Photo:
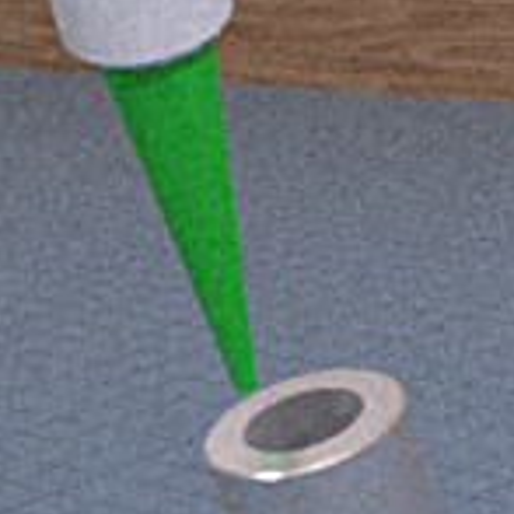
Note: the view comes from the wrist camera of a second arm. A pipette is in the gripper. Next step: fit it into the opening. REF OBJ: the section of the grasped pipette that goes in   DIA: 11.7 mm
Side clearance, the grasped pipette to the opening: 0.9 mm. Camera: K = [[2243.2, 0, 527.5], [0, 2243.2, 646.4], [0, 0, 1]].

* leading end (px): [246, 386]
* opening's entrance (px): [303, 419]
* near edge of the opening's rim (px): [312, 446]
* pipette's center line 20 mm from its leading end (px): [204, 233]
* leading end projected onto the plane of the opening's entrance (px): [252, 406]
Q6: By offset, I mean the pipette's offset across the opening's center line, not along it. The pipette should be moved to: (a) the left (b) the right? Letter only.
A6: b
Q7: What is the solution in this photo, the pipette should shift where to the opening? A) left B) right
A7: B
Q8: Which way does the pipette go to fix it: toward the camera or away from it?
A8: Toward the camera, 7 mm.
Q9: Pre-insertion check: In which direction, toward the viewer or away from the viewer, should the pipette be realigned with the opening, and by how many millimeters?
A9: Toward the viewer, 7 mm
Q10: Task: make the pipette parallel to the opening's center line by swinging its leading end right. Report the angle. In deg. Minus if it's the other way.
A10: 3.5
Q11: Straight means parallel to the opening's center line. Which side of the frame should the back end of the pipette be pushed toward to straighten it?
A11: Left
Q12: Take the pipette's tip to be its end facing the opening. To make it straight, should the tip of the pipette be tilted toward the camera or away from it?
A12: The tip should be tilted 11.8° toward the camera.
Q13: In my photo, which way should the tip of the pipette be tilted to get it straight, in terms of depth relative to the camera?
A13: Toward the camera
